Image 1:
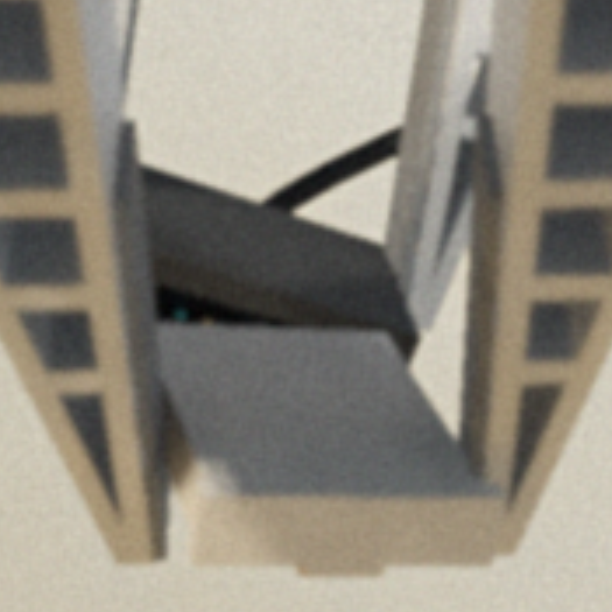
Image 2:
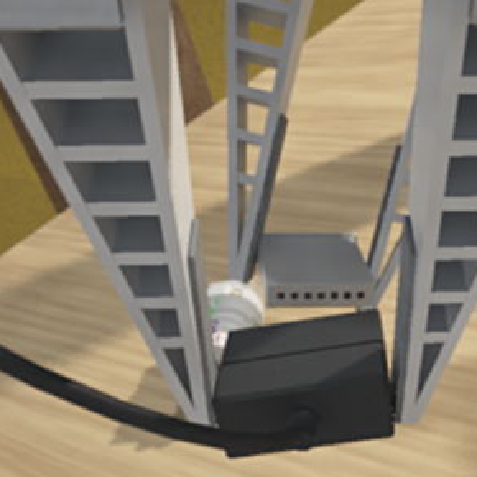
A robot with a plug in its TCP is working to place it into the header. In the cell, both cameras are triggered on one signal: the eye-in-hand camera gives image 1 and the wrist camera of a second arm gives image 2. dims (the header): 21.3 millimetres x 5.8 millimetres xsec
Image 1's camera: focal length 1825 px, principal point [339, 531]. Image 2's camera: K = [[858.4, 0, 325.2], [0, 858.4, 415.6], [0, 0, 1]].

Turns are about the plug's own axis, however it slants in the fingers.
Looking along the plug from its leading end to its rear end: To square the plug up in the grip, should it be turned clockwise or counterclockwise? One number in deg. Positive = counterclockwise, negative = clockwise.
-10.3
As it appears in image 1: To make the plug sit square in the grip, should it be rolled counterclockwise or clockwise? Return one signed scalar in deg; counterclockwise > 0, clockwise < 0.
10.3
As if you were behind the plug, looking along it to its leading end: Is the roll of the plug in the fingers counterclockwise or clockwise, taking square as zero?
Clockwise
